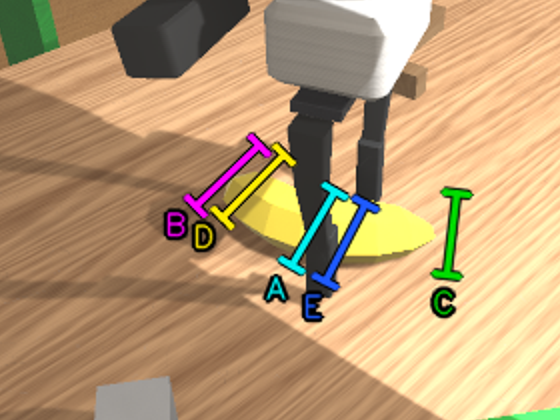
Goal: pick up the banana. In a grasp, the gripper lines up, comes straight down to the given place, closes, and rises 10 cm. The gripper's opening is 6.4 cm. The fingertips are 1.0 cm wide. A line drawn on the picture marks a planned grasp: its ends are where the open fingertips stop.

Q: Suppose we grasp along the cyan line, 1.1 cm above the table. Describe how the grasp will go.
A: It's held firmly, and lifts cleanly.
